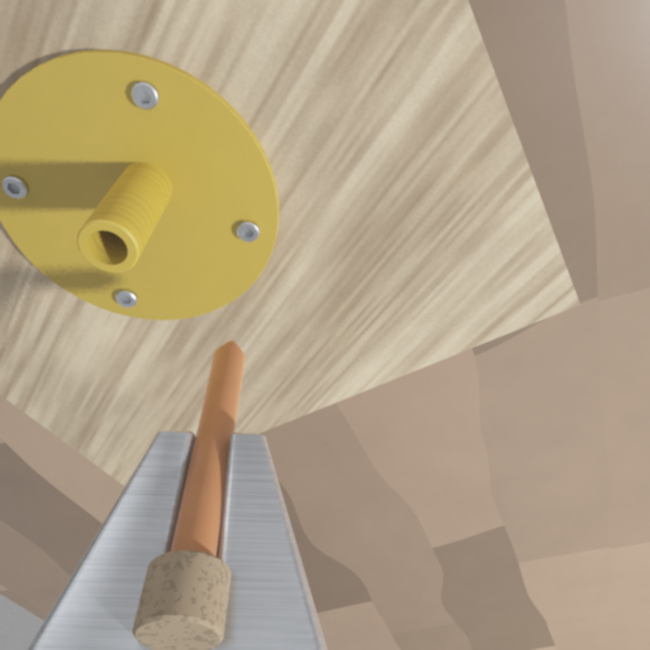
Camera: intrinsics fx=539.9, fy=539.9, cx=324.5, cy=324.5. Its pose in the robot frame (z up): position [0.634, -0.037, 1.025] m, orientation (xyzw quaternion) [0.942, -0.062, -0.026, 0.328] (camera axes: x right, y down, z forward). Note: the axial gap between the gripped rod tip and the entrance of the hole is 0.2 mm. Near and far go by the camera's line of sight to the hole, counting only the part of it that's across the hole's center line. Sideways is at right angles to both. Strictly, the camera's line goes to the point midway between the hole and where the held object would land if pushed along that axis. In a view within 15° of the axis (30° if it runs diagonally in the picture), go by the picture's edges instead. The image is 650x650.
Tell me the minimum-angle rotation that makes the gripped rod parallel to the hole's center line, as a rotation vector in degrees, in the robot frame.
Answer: [-1, -1, 0]

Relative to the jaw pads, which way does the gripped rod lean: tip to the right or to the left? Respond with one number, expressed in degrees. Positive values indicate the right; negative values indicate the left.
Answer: -1.2

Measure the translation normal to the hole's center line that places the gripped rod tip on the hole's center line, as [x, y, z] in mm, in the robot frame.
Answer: [-19.9, 29.8, 0.0]

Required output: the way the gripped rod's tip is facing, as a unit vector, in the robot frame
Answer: [-0.02, 0.02, -1.00]

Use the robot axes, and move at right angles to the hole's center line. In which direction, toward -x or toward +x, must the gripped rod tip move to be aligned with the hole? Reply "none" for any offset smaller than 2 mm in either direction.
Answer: -x

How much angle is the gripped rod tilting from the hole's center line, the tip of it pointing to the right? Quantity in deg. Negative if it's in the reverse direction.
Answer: -1.4

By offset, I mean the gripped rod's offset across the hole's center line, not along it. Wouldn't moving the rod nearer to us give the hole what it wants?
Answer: Yes

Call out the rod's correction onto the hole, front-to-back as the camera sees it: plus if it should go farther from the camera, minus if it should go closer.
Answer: -14 mm

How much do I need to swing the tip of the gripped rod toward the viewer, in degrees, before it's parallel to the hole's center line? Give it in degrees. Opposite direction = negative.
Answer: -0.3
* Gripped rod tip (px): [231, 344]
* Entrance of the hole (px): [107, 248]
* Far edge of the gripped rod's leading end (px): [229, 348]
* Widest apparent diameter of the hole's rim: 43 px
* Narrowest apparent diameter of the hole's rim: 32 px
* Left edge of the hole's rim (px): [87, 240]
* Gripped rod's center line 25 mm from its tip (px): [217, 424]
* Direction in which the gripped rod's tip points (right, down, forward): [-0.01, -0.63, 0.77]
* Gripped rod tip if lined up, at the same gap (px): [107, 248]
